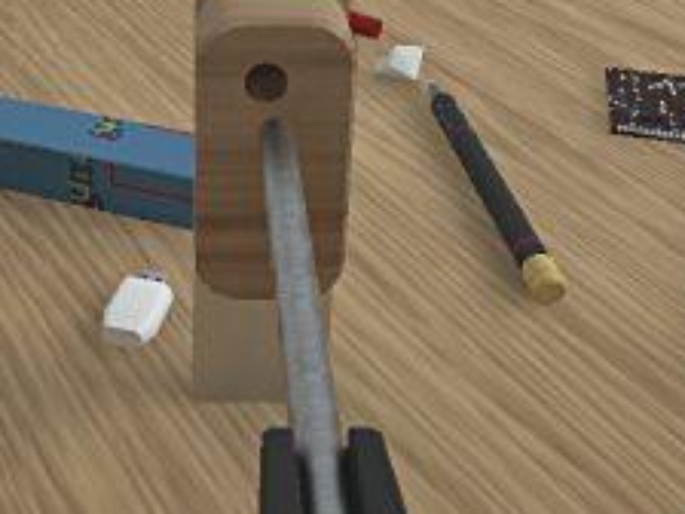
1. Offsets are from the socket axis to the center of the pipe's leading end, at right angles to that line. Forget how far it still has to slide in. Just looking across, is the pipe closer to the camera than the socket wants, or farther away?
farther away
